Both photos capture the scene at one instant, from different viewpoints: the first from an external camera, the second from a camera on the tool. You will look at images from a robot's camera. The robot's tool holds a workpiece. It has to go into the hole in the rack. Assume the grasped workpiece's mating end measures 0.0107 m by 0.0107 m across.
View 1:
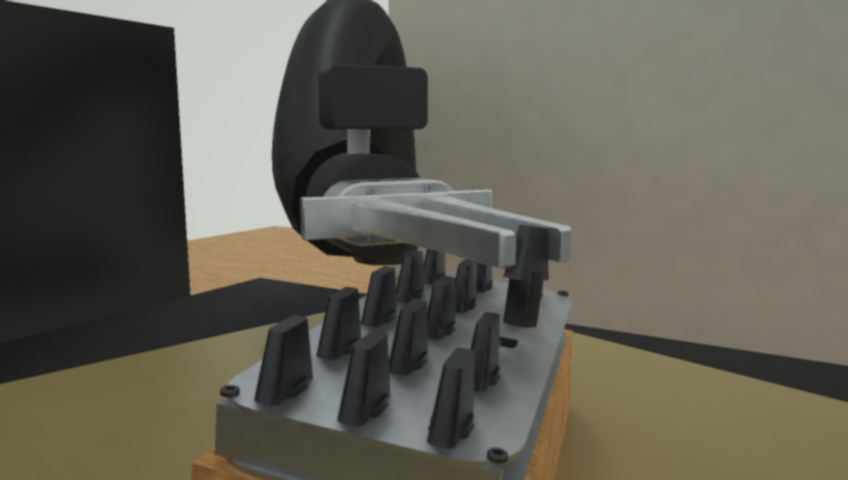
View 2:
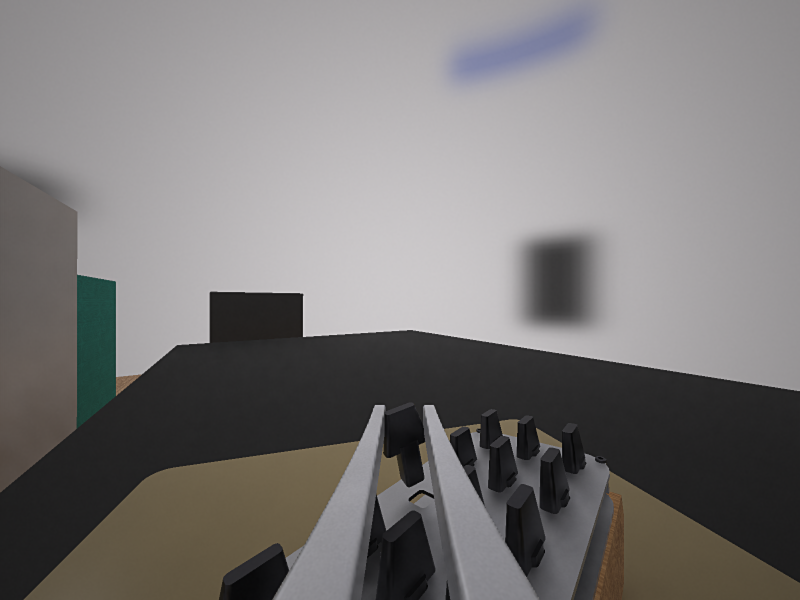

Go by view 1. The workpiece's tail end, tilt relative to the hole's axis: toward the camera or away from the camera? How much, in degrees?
Away, 9 deg

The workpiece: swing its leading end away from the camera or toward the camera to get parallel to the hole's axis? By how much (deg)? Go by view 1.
Away, 9 deg

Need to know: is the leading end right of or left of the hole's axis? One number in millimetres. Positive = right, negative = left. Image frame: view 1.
5.8

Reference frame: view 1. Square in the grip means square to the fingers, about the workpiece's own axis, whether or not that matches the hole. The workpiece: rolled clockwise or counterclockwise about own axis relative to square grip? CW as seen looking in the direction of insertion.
Counterclockwise

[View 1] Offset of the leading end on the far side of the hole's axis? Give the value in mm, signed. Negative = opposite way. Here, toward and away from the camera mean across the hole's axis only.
-0.7

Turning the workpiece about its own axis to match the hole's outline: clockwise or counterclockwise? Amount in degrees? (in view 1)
Counterclockwise, 22 deg
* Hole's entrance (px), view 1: (502, 341)
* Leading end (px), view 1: (519, 324)
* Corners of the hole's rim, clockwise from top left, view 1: (491, 334), (519, 340), (514, 349), (485, 343)
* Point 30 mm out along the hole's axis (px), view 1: (511, 267)
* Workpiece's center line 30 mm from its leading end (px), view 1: (530, 248)
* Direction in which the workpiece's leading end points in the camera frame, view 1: [-0.14, 0.99, 0.03]
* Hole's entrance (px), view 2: (422, 498)
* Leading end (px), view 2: (412, 478)
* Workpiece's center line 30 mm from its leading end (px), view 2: (402, 423)
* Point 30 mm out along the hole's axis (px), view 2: (417, 438)
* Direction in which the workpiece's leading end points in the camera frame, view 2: [0.18, 0.98, 0.05]
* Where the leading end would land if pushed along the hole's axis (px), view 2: (413, 494)
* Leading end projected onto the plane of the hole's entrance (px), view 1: (517, 344)
